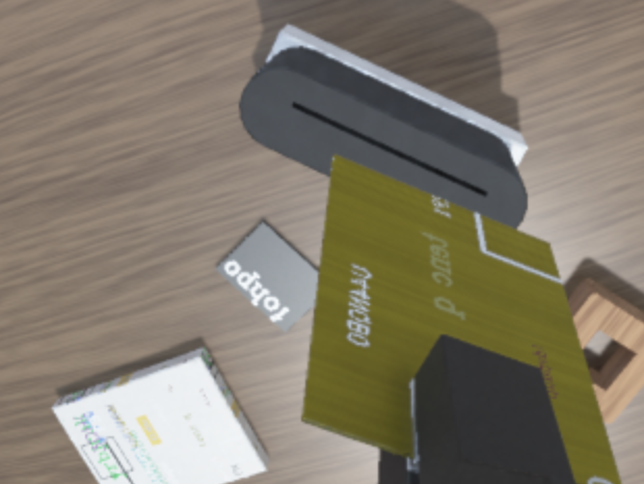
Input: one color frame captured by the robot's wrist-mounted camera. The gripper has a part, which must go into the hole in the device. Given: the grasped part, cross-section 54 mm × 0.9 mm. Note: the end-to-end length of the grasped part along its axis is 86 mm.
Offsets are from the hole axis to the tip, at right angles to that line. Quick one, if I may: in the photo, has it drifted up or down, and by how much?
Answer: Down, 4.4 mm
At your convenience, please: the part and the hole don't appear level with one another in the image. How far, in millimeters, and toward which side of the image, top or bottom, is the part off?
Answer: Toward the bottom, 4.4 mm
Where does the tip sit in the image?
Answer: (444, 201)
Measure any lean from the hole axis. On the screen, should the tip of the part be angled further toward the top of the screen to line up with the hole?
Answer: No
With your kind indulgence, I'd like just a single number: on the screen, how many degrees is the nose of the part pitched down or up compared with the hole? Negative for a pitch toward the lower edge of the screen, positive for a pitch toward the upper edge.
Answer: +11°
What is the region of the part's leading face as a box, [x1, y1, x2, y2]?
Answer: [338, 155, 544, 243]
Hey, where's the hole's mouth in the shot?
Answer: (390, 150)
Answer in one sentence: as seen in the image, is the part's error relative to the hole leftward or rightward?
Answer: Its error is rightward.
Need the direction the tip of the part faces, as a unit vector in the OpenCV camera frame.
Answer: [0.00, -0.33, 0.94]
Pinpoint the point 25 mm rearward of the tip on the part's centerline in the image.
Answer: (451, 260)
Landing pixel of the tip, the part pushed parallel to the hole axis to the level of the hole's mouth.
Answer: (440, 167)
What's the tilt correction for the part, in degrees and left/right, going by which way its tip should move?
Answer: 2° right
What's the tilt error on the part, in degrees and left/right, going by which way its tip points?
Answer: 2° left
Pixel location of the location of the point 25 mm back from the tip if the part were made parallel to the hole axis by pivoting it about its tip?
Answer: (448, 239)
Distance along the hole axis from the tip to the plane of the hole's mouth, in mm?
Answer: Can't tell exactly when looking along the axis: probably 23 to 47 mm. A side view would settle it.
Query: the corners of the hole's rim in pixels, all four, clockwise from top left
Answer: (296, 102), (485, 190), (483, 196), (294, 108)
